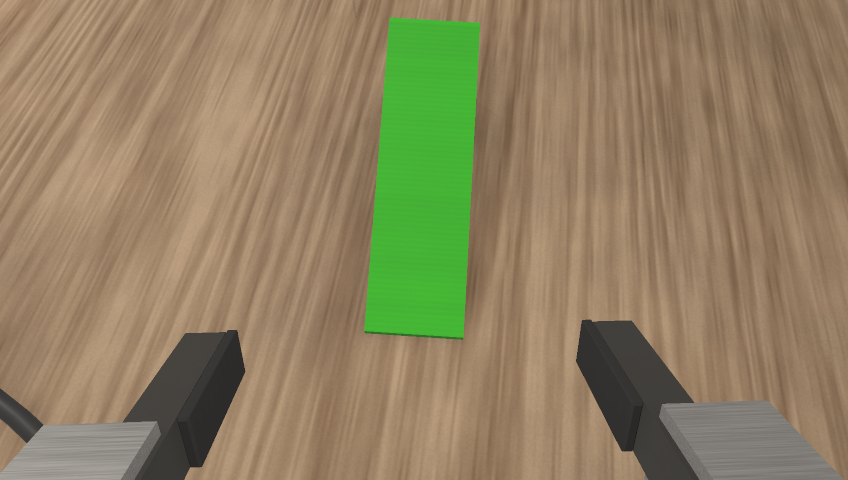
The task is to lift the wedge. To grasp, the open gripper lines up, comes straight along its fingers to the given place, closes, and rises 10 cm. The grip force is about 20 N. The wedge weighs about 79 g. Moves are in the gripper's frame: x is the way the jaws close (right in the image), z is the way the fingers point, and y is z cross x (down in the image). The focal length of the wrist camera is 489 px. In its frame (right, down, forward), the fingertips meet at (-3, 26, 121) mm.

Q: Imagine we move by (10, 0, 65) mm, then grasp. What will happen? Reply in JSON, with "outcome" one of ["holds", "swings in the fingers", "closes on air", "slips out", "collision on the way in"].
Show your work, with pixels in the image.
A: Open fingertips: (323, 240) and (548, 235)
Their height above the table: 12 mm
Way in: clear.
The fingers overlap it by 7 mm from their tips.
Width at the pads: 35 mm
Once gripped, the pads press on it head-on.
Weight: about 79 g
Center of mass: (427, 146)
The pads can hold that.
Answer: {"outcome": "holds"}

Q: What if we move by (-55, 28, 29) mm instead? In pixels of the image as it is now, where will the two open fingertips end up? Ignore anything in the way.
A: (109, 373) and (371, 365)

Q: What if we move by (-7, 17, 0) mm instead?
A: (223, 405) and (542, 394)

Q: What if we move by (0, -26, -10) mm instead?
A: (207, 276) and (607, 265)

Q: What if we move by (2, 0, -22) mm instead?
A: (220, 416) and (623, 402)

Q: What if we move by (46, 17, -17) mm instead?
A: (433, 449) and (785, 436)
